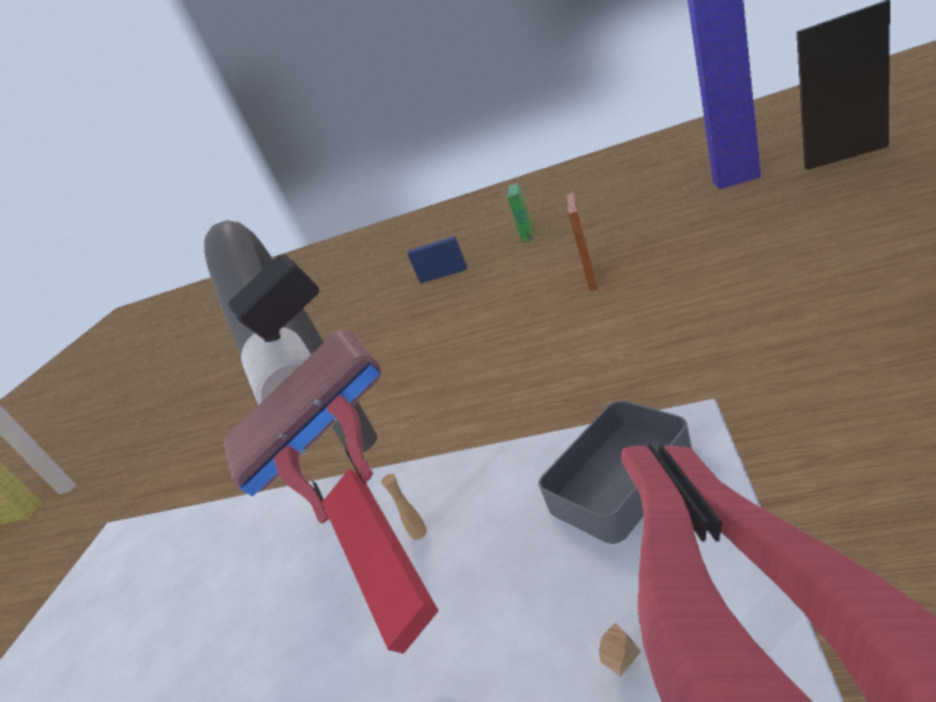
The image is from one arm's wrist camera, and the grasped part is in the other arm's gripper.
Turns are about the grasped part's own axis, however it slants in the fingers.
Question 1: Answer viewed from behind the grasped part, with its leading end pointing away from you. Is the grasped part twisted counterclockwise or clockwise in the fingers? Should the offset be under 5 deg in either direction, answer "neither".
Clockwise

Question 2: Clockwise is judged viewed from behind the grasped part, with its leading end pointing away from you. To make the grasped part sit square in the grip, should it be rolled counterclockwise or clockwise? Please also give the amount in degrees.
Counterclockwise, 8 deg

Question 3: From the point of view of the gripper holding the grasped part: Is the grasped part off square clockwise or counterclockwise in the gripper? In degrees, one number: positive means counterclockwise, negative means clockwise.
-8

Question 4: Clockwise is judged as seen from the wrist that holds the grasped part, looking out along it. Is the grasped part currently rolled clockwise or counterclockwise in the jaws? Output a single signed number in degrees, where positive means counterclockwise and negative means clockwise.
-8
